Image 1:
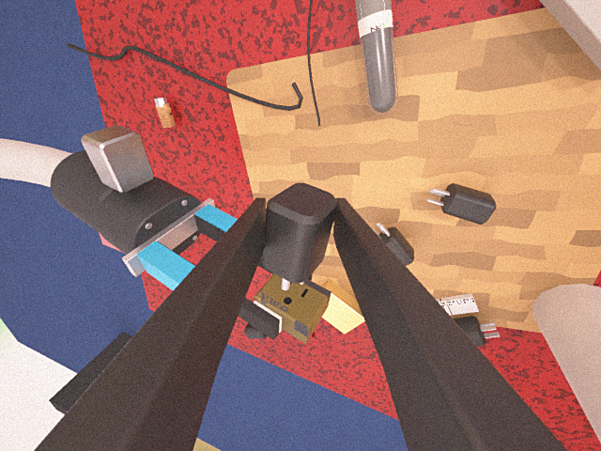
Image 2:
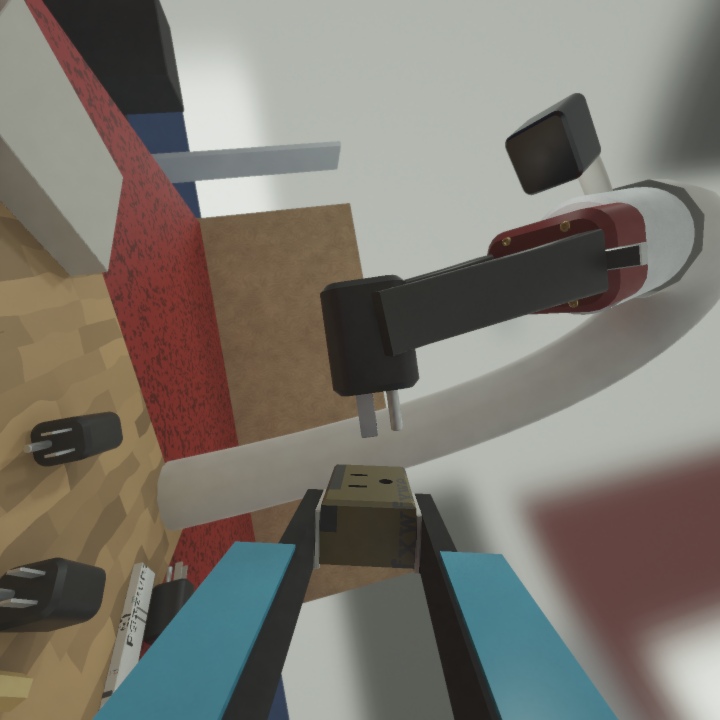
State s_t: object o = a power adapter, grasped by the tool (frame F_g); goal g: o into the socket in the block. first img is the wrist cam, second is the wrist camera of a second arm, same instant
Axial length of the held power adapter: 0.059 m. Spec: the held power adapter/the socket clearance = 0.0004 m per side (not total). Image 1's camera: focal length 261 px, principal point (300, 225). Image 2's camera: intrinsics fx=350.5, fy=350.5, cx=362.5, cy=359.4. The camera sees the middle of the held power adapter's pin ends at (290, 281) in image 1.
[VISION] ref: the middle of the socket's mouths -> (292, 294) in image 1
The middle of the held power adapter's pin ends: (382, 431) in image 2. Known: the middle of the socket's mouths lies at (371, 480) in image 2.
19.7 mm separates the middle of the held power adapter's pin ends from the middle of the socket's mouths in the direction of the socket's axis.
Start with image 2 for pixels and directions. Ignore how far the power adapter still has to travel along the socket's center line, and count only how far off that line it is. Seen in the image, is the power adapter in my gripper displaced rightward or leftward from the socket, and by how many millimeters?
Rightward, 4.0 mm
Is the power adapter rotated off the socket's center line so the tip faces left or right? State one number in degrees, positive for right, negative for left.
+10
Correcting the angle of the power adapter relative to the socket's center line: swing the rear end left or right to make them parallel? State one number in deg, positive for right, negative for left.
+10
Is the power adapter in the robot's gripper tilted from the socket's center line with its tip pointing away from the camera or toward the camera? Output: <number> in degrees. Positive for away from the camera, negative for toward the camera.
0
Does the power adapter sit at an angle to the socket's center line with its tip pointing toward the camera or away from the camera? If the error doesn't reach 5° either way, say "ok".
ok
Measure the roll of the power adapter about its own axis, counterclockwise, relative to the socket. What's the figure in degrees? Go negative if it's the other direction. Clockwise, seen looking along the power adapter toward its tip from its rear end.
0
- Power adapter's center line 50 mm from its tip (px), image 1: (302, 213)
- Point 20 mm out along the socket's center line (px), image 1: (293, 276)
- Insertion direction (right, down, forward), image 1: [-0.05, 0.72, 0.69]
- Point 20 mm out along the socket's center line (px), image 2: (372, 430)
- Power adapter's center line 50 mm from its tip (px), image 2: (365, 307)
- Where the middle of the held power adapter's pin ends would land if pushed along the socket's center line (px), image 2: (381, 480)
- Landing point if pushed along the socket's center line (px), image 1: (289, 298)
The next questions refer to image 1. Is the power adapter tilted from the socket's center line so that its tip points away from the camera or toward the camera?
Toward
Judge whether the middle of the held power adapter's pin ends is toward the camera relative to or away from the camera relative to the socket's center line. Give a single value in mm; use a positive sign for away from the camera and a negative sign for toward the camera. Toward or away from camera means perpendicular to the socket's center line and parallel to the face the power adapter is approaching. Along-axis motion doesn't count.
-3.7
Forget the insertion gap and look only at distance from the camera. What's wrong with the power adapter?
Too close to the camera.
